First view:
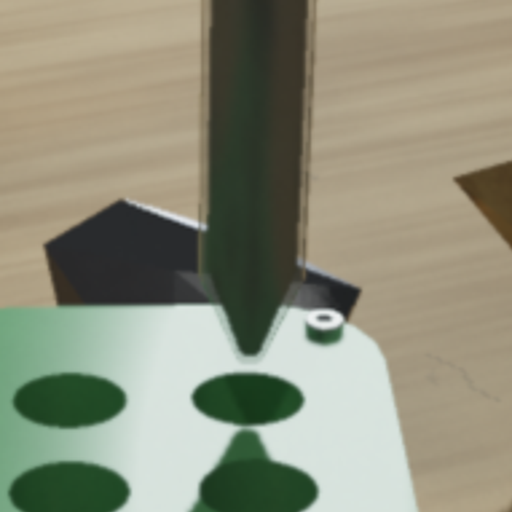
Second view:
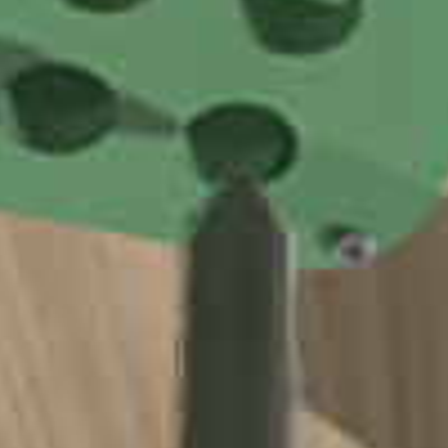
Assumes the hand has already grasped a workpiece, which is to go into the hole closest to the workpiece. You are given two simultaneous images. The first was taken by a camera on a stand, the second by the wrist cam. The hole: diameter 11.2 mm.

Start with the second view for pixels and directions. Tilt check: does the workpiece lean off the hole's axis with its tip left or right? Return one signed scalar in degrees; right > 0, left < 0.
1
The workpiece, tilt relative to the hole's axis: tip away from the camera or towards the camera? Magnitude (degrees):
0 degrees
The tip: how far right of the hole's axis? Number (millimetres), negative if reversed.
0.1
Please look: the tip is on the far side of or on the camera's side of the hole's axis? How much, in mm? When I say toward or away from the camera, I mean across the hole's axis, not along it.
0.1 mm to the far side
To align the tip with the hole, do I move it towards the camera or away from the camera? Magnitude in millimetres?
0.1 mm towards
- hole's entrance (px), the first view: (247, 398)
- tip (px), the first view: (249, 358)
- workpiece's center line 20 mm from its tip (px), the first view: (254, 162)
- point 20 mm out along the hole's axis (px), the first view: (252, 205)
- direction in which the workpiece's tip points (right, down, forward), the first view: [-0.02, 0.80, 0.61]
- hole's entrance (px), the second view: (238, 147)
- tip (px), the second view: (239, 176)
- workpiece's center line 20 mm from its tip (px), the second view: (236, 324)
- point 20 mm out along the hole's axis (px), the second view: (238, 290)
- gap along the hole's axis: 4.2 mm
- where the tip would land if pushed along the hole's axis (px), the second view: (239, 148)
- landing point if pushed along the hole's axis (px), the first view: (248, 397)
